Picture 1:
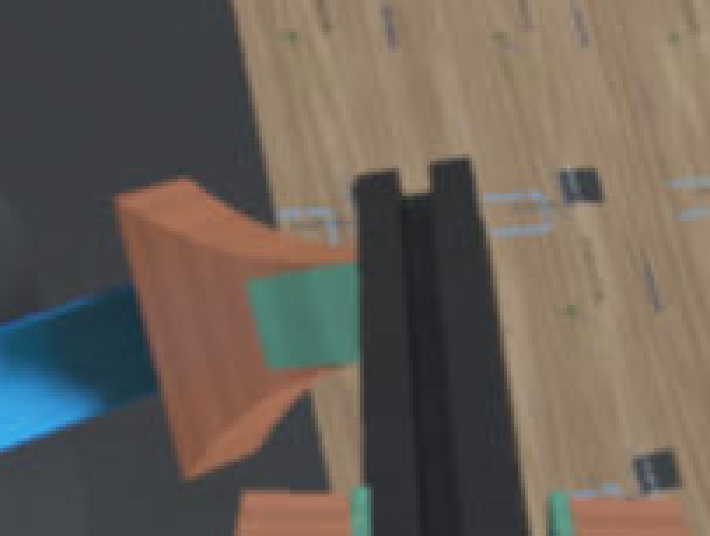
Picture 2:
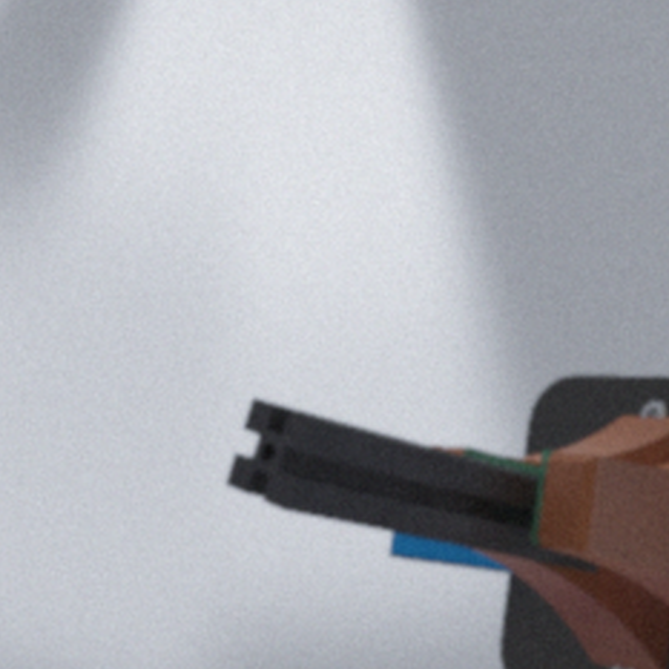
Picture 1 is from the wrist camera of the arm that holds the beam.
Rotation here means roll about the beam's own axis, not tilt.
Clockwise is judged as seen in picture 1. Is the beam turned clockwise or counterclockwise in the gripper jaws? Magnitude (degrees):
counterclockwise, 12°

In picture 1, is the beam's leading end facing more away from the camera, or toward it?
away

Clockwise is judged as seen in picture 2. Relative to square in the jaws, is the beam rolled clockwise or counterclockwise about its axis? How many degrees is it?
clockwise, 12°

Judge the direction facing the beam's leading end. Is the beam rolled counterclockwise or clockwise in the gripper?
clockwise
